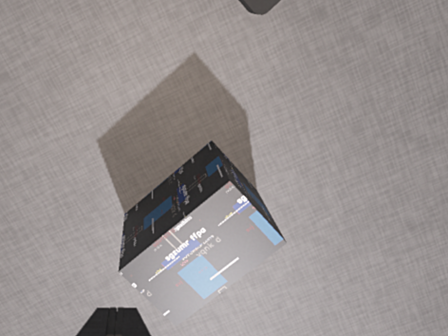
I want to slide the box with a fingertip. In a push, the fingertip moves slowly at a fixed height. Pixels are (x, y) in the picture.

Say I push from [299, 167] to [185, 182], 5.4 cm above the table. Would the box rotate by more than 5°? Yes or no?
Yes
